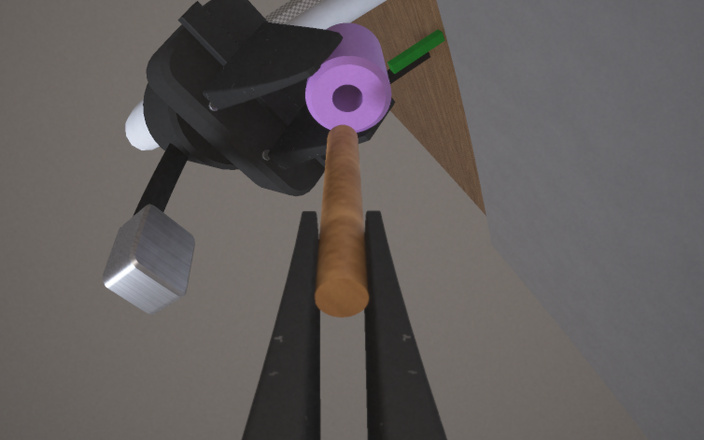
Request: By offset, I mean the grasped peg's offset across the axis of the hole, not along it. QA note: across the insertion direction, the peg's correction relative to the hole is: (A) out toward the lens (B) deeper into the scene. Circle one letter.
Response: A

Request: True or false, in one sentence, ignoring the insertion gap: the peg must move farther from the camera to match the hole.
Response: False, it must not move farther from the camera.

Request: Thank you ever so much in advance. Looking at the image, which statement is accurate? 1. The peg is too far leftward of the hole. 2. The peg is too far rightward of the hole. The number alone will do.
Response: 1

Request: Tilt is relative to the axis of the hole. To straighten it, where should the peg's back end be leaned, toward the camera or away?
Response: It should be leaned away from the camera.

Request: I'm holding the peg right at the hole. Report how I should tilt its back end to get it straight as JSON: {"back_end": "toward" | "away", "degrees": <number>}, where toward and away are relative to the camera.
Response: {"back_end": "away", "degrees": 8}
